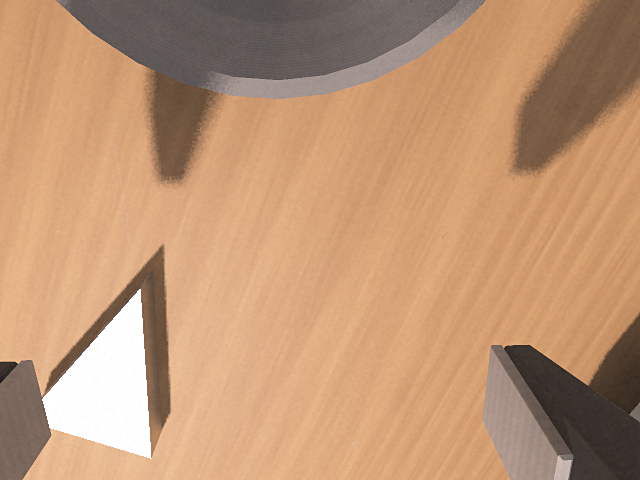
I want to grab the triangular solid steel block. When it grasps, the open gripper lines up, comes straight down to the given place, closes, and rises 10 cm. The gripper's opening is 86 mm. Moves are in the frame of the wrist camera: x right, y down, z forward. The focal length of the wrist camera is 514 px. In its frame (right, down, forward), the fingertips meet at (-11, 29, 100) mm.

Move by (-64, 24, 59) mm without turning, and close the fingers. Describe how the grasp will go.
It's held firmly, and lifts cleanly.
